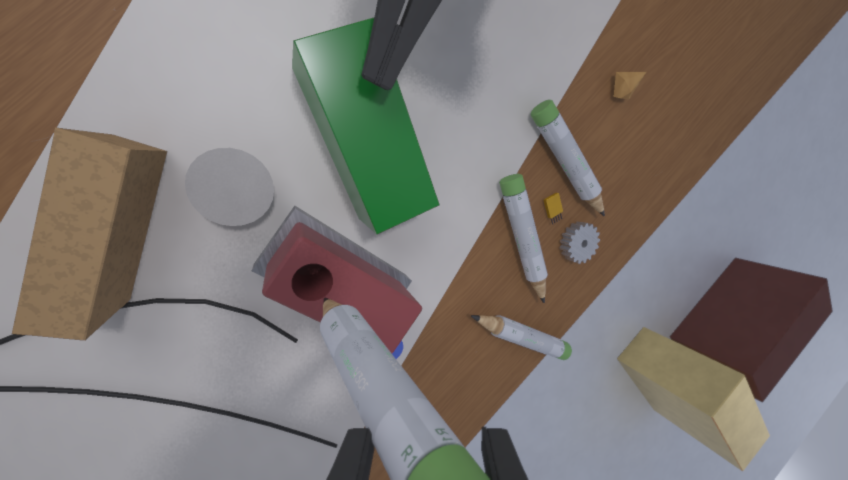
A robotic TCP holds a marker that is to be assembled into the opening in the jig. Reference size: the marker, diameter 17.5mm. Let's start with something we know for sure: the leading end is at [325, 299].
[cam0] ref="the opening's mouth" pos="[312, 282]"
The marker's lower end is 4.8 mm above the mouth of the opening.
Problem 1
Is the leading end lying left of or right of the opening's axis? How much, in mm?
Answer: Right, 3.9 mm
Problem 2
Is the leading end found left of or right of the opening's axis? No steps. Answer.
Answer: Right
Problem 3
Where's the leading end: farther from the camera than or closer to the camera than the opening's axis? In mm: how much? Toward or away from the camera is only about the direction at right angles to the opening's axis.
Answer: Farther, 8.2 mm
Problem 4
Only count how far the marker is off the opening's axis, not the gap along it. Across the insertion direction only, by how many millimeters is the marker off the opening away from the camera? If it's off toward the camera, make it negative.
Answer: +8.2 mm
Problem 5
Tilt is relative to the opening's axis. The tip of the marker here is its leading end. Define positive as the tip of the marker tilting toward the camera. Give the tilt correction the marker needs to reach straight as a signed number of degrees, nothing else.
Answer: -2
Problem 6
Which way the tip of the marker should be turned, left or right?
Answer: It should be turned to the right.
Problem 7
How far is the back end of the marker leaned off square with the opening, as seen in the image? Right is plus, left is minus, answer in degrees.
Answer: 7°
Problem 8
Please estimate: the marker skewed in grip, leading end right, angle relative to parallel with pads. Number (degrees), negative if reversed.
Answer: -30
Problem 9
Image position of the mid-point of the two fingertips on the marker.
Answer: [427, 437]
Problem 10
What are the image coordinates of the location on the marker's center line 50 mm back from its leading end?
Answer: [357, 351]
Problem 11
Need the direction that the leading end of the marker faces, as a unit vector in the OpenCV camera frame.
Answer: [-0.49, -0.23, 0.84]
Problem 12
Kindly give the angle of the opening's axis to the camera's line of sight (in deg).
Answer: 21°
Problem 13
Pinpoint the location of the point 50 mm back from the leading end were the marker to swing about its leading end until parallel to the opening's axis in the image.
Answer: [340, 354]
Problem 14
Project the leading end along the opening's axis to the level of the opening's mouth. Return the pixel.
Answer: [324, 295]
